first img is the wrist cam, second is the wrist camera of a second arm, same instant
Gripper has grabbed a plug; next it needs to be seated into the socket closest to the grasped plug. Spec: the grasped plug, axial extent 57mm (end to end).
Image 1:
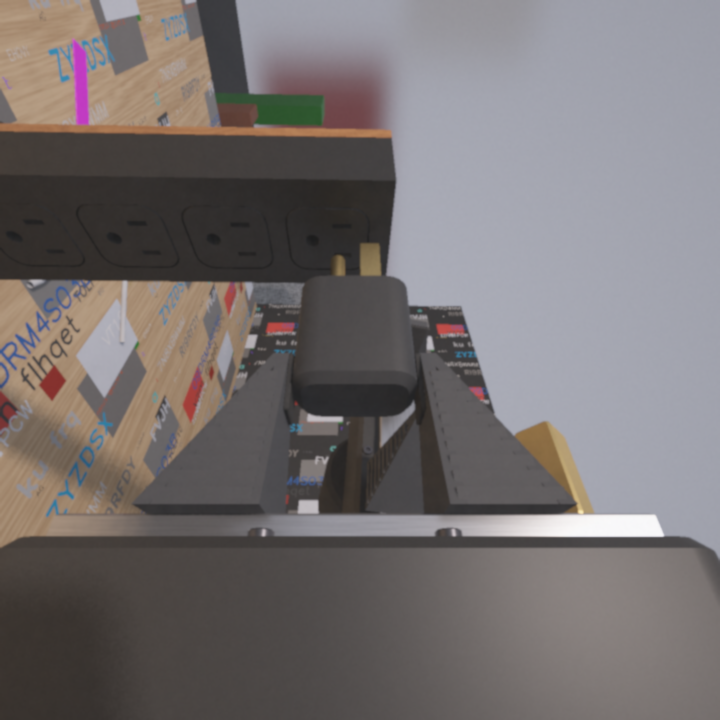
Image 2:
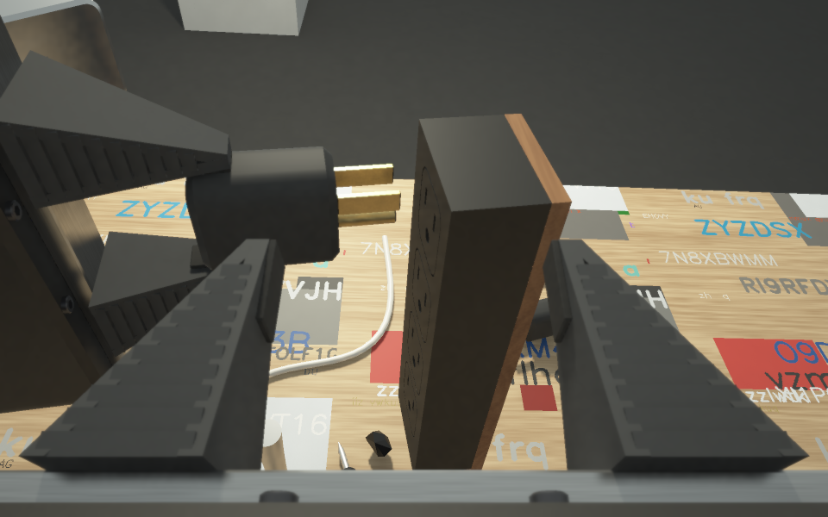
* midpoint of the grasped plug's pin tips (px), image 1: (354, 259)
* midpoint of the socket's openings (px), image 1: (328, 241)
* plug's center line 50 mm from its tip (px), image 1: (354, 378)
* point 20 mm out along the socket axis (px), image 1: (326, 278)
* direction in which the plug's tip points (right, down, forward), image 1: [0.00, -0.82, 0.57]
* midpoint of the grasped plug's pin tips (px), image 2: (396, 200)
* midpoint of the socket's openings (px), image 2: (428, 222)
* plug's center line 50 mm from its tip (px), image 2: (224, 213)
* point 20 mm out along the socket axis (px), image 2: (365, 227)
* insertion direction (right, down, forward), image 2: [0.98, -0.09, 0.17]
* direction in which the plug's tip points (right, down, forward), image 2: [0.98, -0.09, 0.17]
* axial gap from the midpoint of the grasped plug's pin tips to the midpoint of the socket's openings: 10.7 mm
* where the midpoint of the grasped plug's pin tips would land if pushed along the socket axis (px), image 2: (430, 197)
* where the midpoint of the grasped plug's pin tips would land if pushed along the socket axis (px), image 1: (354, 240)
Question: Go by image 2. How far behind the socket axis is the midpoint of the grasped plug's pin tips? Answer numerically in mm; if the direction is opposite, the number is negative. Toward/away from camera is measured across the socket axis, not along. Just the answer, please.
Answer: -6.1
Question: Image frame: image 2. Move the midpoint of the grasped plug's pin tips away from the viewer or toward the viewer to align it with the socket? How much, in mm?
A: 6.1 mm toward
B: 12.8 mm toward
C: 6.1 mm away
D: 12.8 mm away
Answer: C
